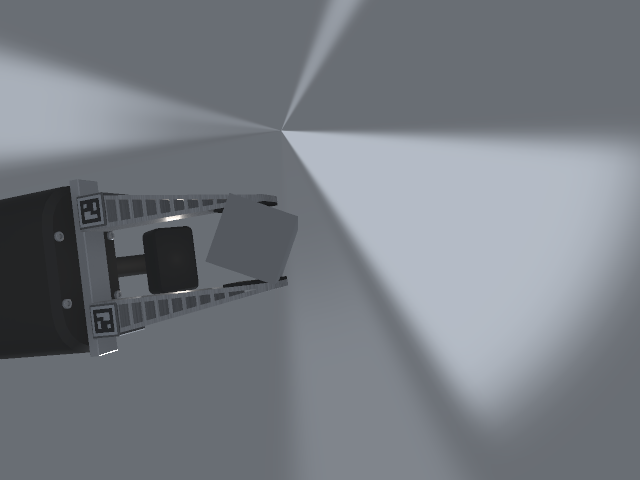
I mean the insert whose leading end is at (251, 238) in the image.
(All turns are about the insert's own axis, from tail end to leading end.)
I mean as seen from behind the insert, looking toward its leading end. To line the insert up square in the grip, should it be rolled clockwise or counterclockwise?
clockwise
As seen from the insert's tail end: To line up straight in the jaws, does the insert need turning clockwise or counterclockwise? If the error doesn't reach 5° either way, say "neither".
clockwise
